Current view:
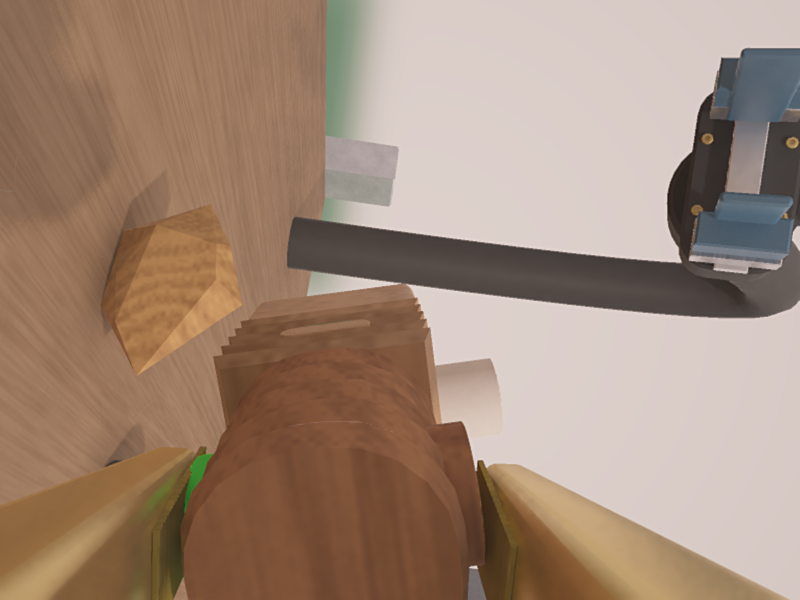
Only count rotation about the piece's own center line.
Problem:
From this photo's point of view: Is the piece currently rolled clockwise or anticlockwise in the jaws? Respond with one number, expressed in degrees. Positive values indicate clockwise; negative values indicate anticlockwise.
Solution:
-11
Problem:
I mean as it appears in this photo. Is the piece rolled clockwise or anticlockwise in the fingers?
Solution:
Anticlockwise
